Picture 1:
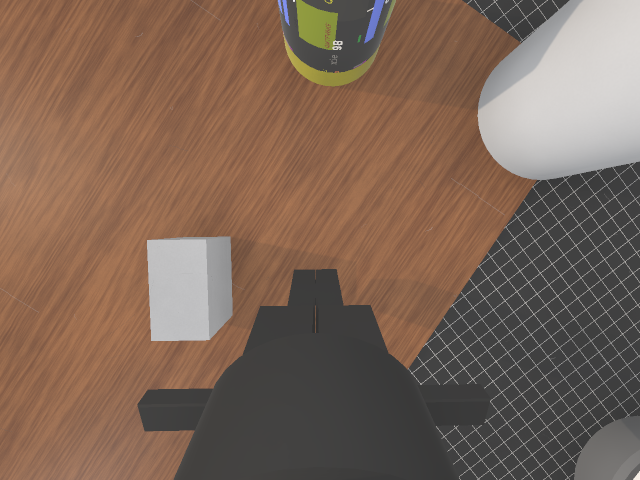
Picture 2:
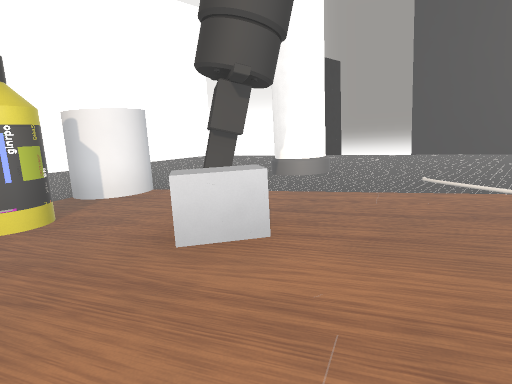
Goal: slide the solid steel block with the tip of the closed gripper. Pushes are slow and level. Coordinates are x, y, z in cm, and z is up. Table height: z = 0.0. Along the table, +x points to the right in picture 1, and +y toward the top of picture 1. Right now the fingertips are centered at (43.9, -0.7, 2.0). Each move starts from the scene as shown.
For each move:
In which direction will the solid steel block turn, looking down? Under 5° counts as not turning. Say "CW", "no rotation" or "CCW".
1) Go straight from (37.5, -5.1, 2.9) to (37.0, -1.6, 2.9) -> no rotation
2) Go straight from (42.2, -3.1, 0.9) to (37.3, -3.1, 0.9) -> CW
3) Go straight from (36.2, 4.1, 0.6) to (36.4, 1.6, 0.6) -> no rotation
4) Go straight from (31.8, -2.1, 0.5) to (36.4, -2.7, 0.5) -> CCW
